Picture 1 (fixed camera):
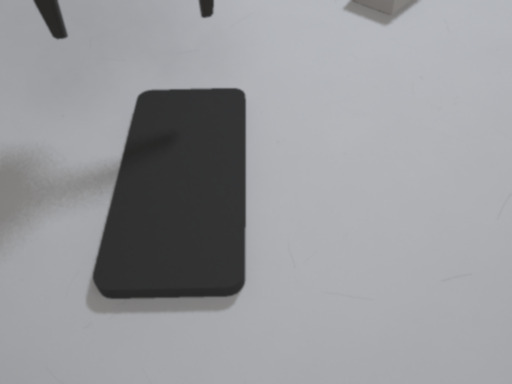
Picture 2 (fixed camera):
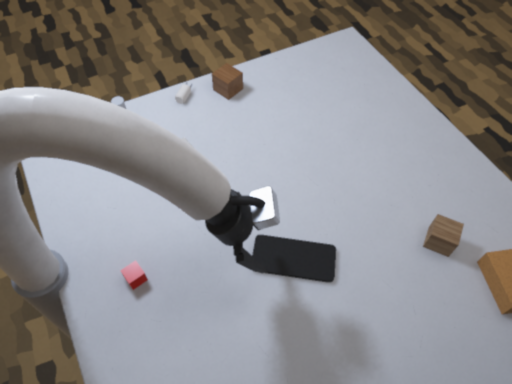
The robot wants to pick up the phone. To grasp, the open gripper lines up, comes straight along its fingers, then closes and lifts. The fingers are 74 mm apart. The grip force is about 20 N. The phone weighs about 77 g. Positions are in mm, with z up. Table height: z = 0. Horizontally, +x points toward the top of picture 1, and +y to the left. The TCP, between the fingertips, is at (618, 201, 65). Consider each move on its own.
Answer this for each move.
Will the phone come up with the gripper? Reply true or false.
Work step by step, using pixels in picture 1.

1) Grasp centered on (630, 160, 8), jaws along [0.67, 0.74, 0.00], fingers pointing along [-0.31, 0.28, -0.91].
Open fingertips: (183, 73) and (262, 119)
Their height above the table: 8 mm
Way in: clear.
The fingers overlap it by 3 mm from their tips.
They meet a corner or a slope.
That's too steep for friction to hold.
Answer: false

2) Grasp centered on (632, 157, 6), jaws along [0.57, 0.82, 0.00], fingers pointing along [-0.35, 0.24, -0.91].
Open fingertips: (183, 78) and (272, 115)
Their height above the table: 6 mm
Way in: clear.
The fingers overlap it by 6 mm from their tips.
They meet a corner or a slope.
That's too steep for friction to hold.
Answer: false
